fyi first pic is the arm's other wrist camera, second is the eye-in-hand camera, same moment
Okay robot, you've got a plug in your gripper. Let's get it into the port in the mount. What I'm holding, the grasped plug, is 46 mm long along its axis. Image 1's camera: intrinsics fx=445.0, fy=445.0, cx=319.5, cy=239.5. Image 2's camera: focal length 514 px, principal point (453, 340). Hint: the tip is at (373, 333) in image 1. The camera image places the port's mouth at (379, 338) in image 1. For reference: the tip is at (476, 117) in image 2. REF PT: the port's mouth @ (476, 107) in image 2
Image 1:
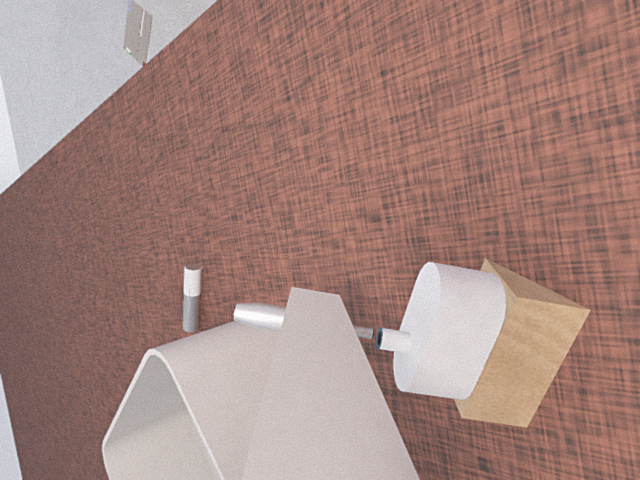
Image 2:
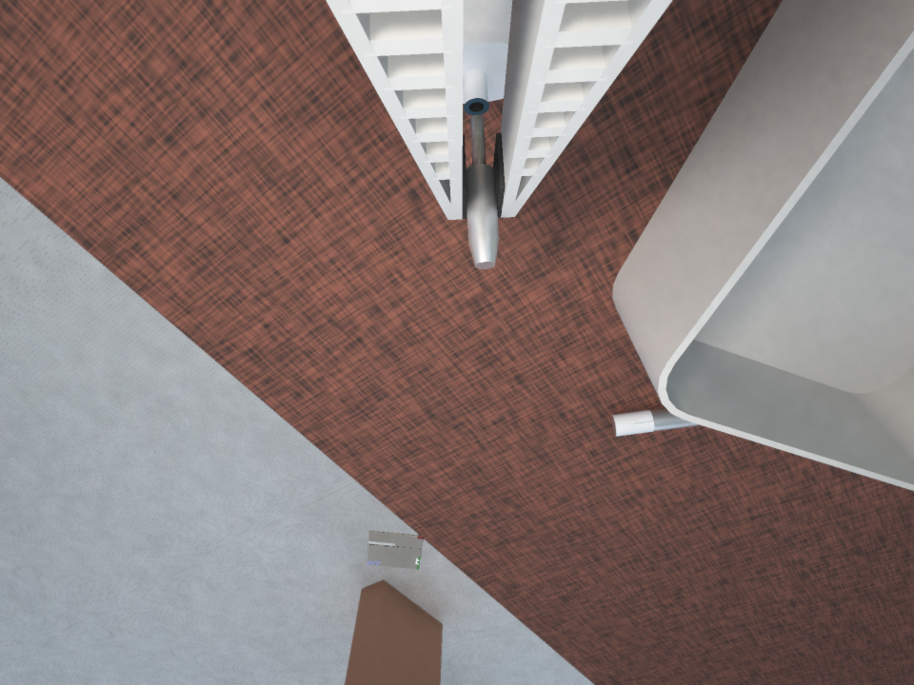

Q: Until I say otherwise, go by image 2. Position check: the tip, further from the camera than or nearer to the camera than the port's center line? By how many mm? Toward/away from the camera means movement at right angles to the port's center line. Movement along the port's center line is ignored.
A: 2.2 mm further
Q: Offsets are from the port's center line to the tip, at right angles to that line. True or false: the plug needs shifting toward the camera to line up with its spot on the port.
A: True
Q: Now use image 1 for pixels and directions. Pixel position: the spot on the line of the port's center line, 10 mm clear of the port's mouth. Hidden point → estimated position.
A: (350, 333)
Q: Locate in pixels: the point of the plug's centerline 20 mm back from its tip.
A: (315, 324)
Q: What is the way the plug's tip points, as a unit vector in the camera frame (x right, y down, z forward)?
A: [0.98, 0.18, 0.11]
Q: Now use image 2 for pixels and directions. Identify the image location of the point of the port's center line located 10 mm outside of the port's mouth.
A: (478, 137)
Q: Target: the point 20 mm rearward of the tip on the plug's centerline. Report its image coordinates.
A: (480, 178)
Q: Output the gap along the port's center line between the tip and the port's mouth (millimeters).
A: 1.9
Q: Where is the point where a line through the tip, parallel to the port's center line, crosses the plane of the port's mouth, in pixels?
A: (476, 111)
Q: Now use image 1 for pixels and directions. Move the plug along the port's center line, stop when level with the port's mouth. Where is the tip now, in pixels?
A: (378, 334)
